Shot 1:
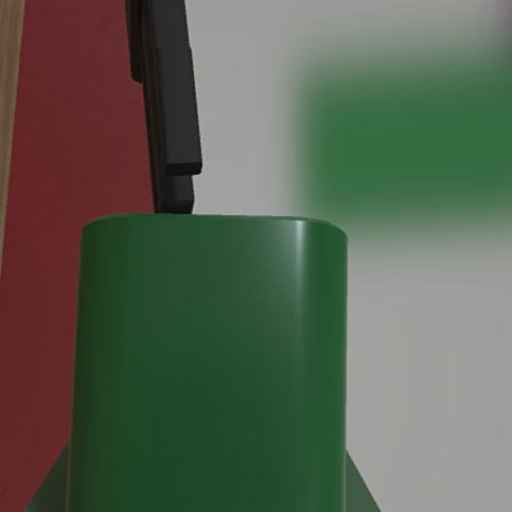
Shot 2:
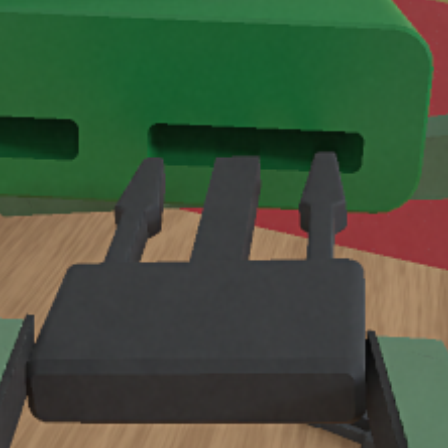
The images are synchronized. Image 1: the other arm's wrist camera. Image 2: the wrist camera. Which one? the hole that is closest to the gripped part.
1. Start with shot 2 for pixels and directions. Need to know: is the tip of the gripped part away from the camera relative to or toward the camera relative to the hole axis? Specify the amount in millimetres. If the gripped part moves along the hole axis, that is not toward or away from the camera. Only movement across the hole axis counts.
0 mm
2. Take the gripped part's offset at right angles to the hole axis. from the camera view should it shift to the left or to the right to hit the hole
to the right
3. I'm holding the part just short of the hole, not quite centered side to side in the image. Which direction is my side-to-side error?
Leftward.
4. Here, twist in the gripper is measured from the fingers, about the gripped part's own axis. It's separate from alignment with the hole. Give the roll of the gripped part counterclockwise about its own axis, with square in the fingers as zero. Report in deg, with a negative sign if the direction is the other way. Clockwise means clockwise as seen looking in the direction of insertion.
7
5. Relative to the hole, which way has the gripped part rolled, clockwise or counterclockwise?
Counterclockwise
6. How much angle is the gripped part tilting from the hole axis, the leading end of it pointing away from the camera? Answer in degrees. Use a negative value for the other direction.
-7
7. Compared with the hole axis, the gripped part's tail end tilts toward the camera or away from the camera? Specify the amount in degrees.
7° away
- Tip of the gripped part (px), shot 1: (177, 214)
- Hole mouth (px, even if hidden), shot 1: (177, 278)
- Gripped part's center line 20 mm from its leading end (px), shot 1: (163, 76)
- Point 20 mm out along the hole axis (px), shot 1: (182, 123)
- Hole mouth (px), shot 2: (255, 148)
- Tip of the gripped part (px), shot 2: (239, 170)
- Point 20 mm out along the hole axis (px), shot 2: (259, 194)
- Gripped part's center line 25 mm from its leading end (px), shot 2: (219, 264)
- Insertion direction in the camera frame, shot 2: [0.03, -0.37, 0.93]
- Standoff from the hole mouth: 9 mm
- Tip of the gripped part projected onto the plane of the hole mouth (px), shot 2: (238, 150)
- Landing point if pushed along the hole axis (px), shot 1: (174, 282)
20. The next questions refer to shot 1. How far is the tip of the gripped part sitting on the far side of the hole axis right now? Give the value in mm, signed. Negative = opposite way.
2
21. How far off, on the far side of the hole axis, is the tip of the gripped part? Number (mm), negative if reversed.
2
